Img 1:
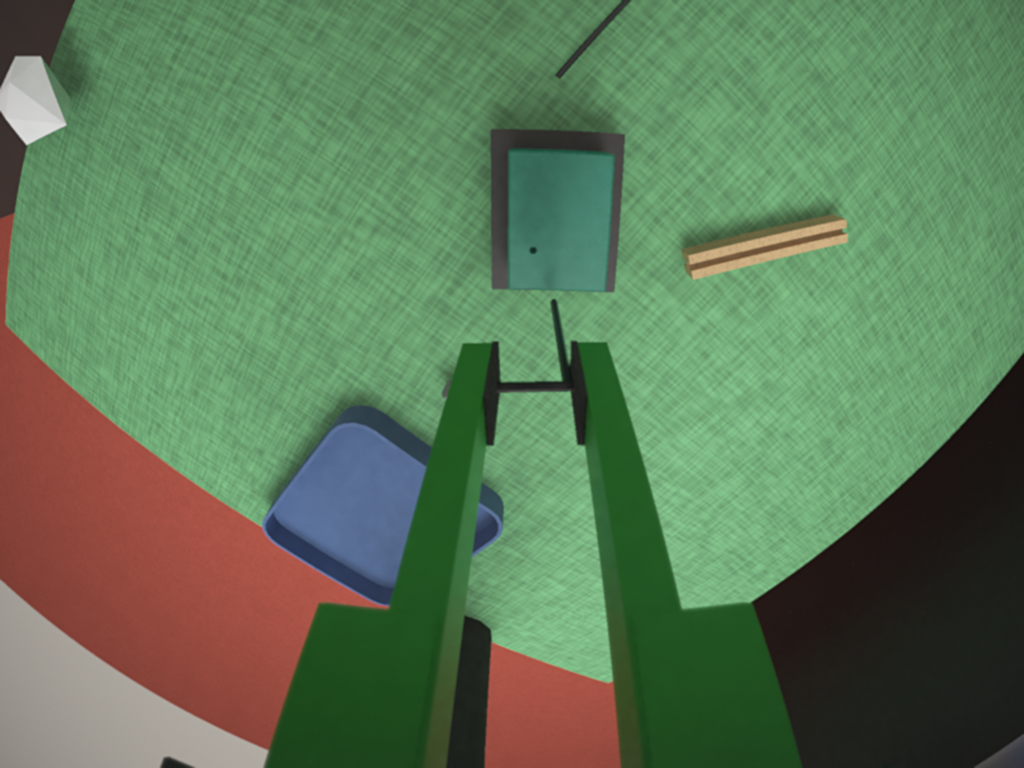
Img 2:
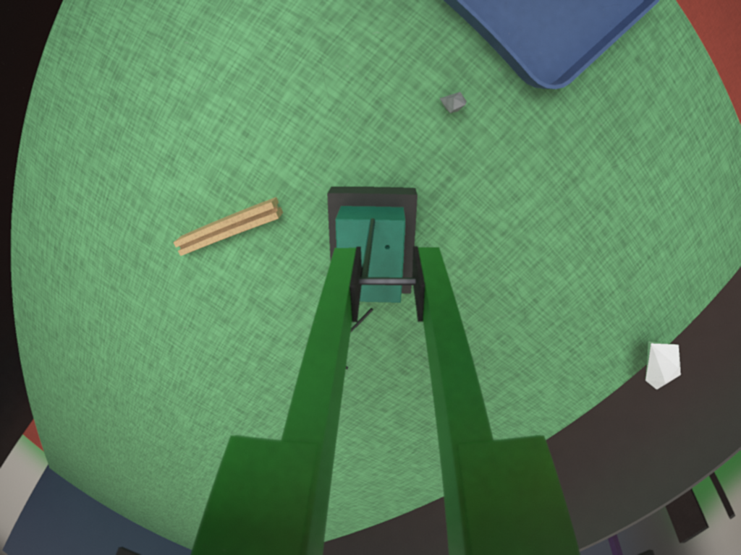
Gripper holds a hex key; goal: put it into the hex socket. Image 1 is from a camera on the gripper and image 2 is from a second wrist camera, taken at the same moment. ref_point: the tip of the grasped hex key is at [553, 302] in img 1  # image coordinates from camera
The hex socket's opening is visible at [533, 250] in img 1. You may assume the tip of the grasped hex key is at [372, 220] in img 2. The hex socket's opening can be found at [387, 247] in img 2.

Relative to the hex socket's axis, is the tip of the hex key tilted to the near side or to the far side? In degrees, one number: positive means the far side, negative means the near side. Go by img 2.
0.0

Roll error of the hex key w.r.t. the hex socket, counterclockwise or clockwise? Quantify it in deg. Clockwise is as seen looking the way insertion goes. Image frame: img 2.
Unclear from this view: probably between 7.0° clockwise and 25.0° counterclockwise. A closer look or another angle would help.

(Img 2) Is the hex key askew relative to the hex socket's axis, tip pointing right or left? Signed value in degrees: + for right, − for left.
0.7

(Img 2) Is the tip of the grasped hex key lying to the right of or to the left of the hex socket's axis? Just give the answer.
left

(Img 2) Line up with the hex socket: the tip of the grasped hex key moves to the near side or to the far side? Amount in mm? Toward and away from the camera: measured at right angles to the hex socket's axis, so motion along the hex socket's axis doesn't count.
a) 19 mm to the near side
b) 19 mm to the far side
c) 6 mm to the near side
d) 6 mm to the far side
b

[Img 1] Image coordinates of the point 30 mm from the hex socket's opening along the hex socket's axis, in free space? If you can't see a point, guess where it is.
[533, 271]

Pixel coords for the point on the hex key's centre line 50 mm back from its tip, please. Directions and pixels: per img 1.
[563, 357]

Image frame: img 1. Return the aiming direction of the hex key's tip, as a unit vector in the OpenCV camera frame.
[0.02, -0.50, 0.87]

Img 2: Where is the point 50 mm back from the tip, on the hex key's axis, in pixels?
[366, 260]

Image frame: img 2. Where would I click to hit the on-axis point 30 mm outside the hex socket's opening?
[387, 271]

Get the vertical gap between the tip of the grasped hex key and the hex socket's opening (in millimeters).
7 mm

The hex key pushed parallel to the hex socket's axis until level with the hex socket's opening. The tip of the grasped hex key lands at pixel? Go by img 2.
[373, 216]

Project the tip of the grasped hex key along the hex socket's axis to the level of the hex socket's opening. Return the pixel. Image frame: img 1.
[553, 296]

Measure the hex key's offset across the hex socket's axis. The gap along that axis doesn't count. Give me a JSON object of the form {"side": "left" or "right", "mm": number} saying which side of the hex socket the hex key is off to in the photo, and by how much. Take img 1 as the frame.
{"side": "right", "mm": 6}
